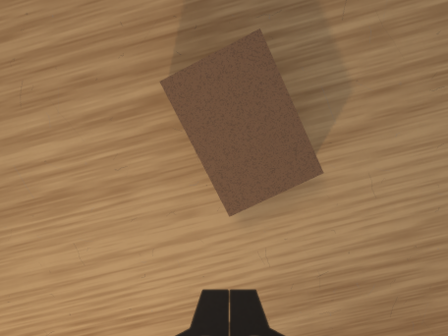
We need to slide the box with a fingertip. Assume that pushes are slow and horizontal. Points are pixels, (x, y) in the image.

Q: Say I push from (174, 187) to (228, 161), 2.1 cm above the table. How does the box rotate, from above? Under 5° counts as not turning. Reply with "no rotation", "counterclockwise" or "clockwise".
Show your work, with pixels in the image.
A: In the image, it goes mostly right.
The center of mass is at (242, 124).
The push's line passes below the center of mass.
Pushing right, below the center of mass, turns it counterclockwise.
Answer: counterclockwise
